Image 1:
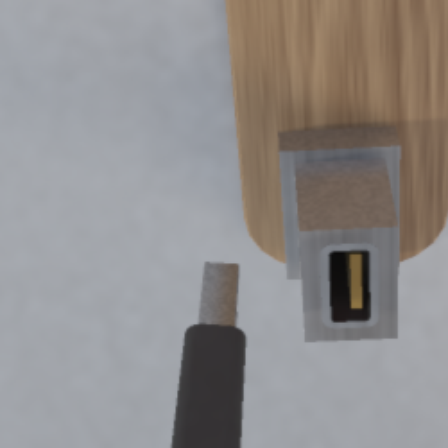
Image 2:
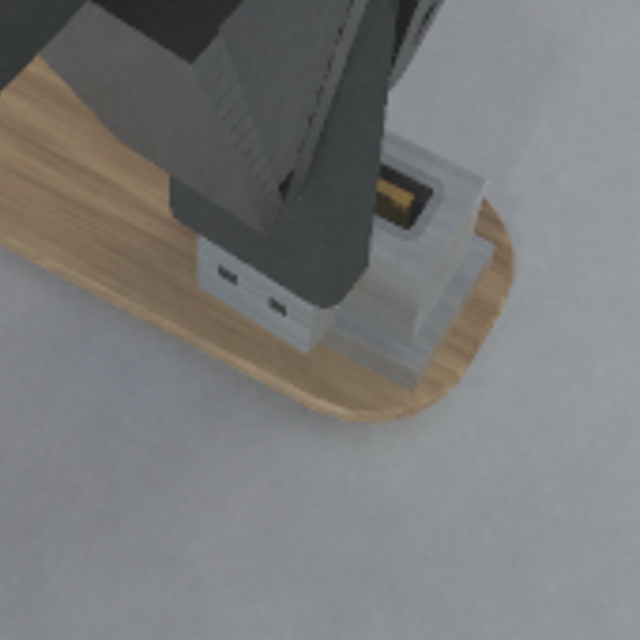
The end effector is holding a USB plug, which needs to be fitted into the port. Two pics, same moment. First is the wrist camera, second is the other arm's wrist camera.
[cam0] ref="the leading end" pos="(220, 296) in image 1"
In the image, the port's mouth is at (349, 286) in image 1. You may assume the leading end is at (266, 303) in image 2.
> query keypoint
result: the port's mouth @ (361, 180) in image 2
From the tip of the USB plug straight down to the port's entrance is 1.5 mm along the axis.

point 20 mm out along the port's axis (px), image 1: (366, 424)
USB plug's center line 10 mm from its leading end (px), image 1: (215, 360)
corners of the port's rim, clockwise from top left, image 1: (328, 251), (370, 249), (370, 320), (330, 322)
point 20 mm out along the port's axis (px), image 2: (384, 54)
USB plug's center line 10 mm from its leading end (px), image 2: (268, 248)
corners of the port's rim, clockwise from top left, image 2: (314, 129), (435, 190), (409, 232), (287, 170)
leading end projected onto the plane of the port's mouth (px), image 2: (265, 311)
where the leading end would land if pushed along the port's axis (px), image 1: (221, 287)
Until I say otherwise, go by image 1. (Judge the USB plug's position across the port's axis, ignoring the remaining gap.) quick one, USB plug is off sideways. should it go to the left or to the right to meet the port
to the right
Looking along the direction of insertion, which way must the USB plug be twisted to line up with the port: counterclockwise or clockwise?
counterclockwise
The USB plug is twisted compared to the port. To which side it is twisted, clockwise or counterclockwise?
Clockwise
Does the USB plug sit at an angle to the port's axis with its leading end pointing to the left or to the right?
right
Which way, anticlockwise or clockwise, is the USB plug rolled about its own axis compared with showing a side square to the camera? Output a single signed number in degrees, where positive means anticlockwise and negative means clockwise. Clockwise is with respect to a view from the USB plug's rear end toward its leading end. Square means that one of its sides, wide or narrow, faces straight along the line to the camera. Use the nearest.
2
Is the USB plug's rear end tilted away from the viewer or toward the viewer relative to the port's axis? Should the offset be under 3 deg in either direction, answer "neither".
neither
